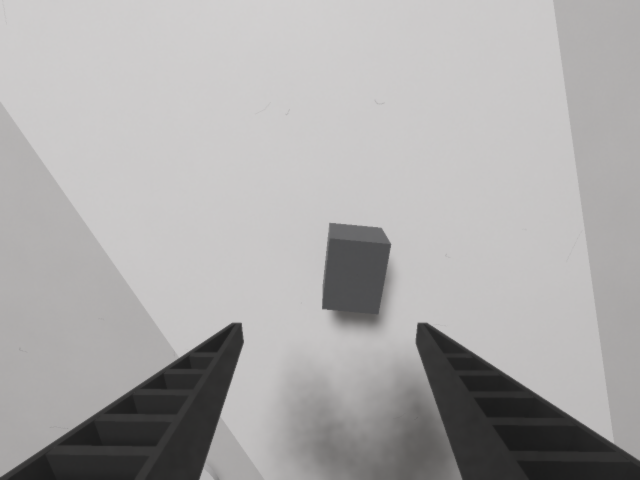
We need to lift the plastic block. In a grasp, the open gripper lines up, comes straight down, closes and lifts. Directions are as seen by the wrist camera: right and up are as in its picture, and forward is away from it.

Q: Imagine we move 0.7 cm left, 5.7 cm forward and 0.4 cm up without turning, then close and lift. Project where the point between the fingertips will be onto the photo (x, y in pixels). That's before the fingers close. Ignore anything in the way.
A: (313, 292)

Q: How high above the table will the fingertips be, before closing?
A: 1.0 cm

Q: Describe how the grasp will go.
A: A finger hits the plastic block on the way in.

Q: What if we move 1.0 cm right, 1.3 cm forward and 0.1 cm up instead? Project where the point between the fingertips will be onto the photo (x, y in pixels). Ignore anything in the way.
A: (353, 319)

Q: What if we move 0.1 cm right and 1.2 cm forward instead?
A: (330, 322)
